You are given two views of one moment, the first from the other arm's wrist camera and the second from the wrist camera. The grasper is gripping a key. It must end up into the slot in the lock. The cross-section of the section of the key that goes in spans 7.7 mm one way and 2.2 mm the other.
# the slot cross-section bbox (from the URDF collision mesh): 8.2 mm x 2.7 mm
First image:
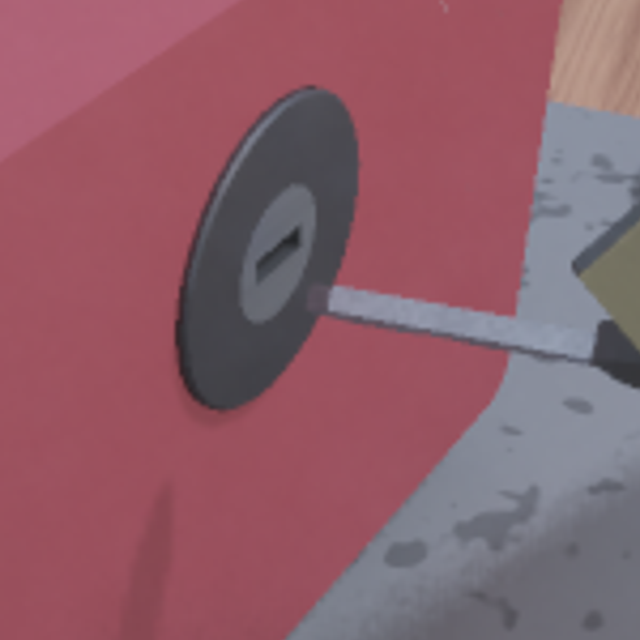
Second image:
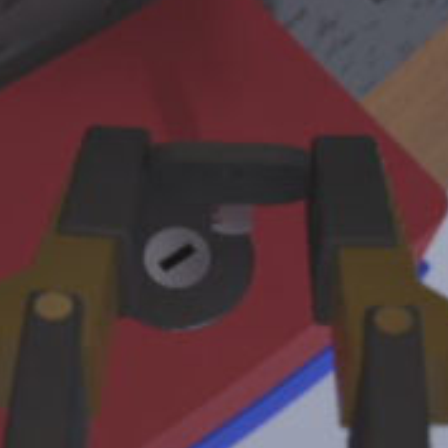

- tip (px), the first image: (312, 299)
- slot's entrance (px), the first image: (278, 254)
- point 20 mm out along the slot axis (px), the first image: (467, 324)
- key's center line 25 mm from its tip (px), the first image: (590, 350)
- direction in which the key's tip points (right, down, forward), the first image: [-0.92, -0.19, 0.35]
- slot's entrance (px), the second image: (177, 257)
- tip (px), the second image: (232, 228)
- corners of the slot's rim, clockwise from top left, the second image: (157, 263), (189, 241), (197, 251), (165, 273)
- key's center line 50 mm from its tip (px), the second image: (227, 156)
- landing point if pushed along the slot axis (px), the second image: (231, 245)
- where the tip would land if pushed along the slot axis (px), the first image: (219, 264)
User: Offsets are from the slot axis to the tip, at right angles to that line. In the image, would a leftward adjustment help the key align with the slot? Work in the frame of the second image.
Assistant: Yes
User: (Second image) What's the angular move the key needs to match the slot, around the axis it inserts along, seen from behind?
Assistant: 40 degrees counterclockwise
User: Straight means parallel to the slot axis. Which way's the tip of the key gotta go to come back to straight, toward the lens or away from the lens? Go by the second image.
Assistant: Toward
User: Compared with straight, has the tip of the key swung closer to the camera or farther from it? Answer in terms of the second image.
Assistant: farther
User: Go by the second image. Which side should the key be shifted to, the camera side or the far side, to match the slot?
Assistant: The camera side, 2 mm.
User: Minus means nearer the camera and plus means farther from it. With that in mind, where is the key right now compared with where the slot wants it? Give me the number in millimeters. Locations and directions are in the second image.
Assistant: +2 mm
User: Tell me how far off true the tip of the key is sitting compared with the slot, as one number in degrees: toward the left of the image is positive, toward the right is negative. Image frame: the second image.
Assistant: -2°
